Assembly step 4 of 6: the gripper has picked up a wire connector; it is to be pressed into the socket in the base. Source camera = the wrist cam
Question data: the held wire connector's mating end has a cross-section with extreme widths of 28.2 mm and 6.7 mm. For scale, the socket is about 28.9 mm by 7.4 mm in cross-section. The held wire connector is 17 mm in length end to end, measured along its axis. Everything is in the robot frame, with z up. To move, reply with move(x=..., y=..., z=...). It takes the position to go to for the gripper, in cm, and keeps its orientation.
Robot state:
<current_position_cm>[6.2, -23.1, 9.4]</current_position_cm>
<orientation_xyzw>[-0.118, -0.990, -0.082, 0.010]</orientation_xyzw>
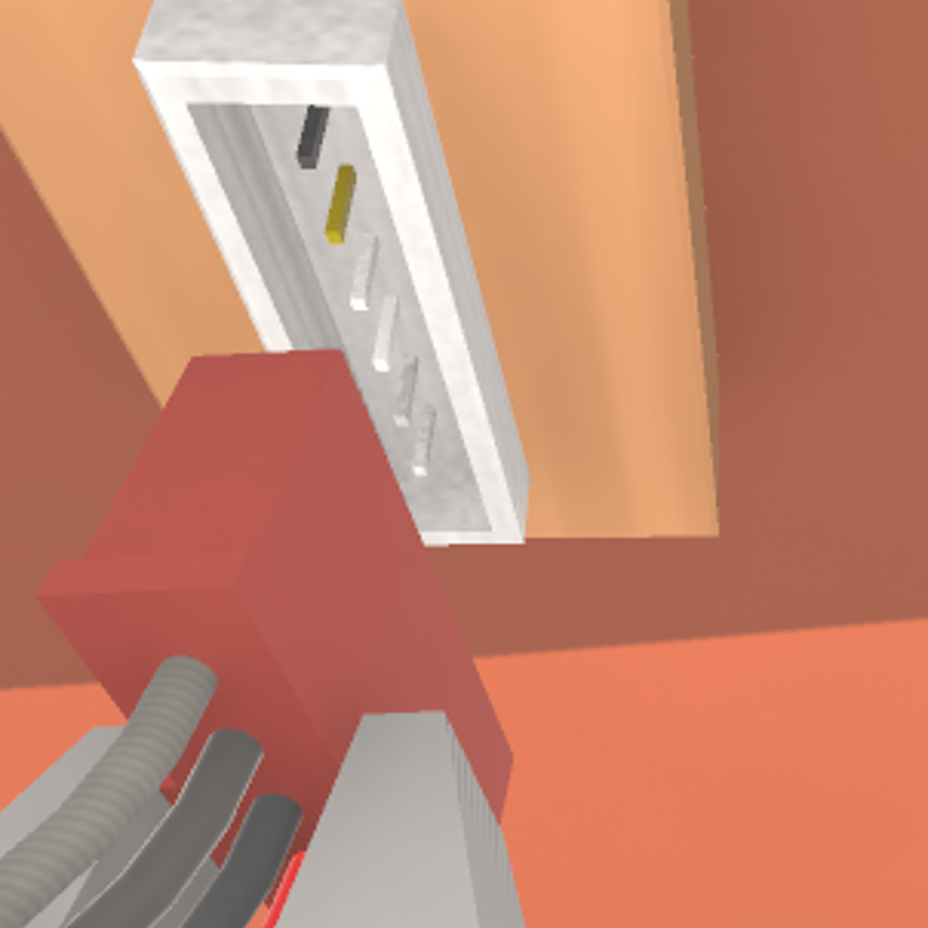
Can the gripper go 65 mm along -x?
move(x=-0.3, y=-23.1, z=9.4)
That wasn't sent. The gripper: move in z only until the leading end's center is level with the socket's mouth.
move(x=6.2, y=-23.1, z=8.2)
